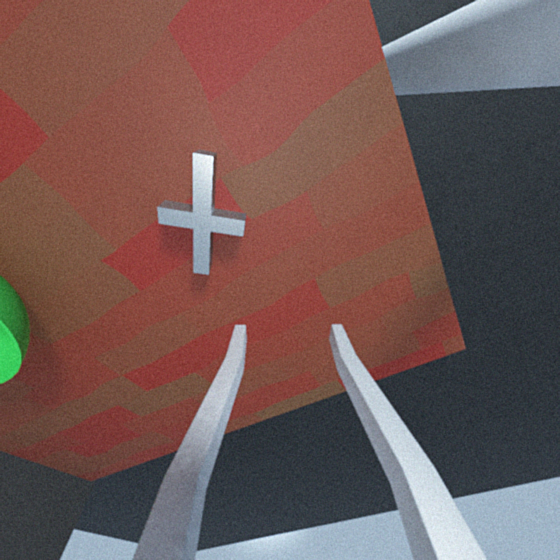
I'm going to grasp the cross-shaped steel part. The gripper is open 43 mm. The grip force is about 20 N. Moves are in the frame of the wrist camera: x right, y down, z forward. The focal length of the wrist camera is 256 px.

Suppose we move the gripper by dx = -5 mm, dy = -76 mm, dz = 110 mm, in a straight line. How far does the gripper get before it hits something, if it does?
All the way
